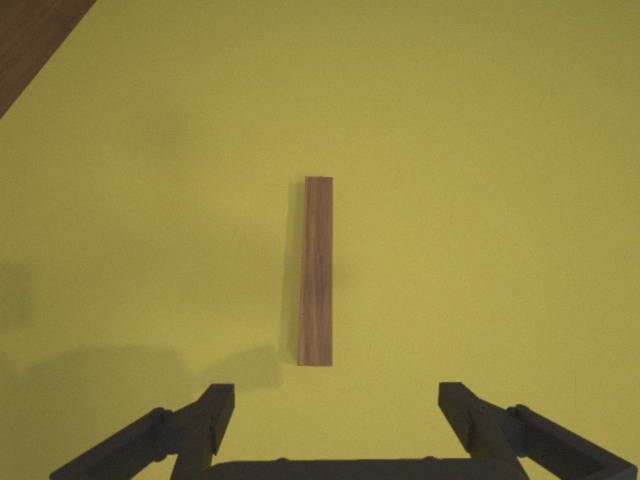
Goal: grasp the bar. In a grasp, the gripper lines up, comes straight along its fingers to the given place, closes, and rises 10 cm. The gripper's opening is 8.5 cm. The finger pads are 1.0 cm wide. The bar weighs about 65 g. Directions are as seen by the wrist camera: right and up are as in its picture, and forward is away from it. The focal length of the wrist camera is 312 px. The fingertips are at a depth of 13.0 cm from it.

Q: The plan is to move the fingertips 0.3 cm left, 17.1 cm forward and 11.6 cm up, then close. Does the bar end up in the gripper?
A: Yes.

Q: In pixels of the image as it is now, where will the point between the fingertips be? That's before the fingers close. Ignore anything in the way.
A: [324, 186]

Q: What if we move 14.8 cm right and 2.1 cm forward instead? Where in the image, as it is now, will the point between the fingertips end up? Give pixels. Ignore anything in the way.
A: [639, 372]

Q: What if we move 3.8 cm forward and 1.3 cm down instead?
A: [333, 382]
